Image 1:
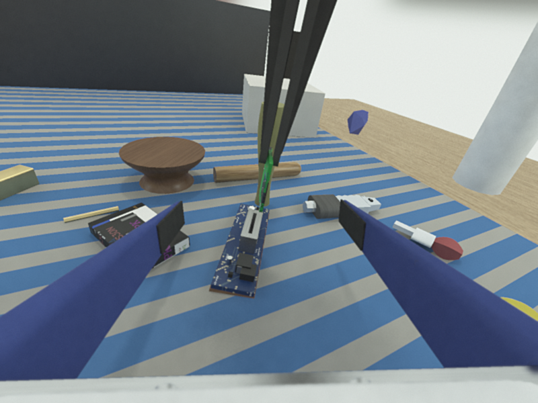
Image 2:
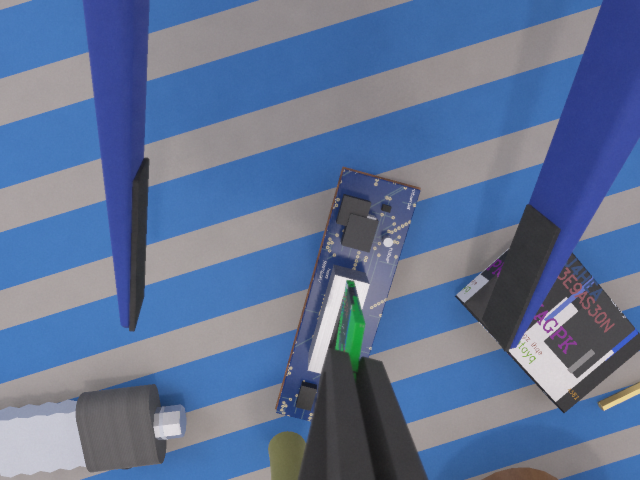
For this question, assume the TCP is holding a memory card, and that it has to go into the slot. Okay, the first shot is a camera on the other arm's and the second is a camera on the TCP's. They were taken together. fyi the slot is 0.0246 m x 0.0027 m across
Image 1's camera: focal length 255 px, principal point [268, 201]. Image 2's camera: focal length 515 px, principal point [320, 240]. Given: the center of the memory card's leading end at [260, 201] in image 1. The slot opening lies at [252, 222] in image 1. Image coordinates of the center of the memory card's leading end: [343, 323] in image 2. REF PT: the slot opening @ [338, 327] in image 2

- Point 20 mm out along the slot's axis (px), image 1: [257, 199]
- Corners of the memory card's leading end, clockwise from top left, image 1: [259, 191], [262, 191], [262, 212], [258, 212]
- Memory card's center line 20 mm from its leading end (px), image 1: [266, 173]
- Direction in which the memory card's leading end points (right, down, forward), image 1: [-0.19, 0.83, 0.53]
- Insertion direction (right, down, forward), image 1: [-0.19, 0.83, 0.53]
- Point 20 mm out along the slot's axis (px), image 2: [340, 353]
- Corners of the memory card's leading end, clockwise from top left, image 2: [346, 279], [354, 280], [340, 365], [332, 364]
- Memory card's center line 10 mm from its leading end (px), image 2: [345, 337]
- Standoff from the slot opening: 26.4 mm
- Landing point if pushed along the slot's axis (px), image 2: [339, 293]
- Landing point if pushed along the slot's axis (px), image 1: [254, 233]

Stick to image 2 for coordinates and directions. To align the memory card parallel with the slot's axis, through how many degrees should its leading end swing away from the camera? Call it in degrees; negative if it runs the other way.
0

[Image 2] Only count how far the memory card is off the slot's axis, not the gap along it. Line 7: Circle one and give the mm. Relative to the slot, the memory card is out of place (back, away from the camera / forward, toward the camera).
Forward, toward the camera, 11.3 mm

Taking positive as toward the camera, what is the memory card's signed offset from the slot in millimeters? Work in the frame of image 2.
+11.3 mm

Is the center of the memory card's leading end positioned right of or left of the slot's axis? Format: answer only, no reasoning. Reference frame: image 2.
Right

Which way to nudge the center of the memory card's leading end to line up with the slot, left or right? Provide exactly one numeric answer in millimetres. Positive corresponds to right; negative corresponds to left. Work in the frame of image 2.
-1.6

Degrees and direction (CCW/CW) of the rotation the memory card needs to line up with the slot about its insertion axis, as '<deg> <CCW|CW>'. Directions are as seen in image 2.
7 CW

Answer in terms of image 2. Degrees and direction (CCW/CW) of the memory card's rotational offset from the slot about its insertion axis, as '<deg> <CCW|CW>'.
7 CCW

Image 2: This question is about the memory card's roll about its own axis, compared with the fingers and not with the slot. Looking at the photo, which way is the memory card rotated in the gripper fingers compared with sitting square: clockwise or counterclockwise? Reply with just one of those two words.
counterclockwise

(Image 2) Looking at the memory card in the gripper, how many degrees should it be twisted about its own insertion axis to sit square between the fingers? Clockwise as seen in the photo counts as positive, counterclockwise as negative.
7°
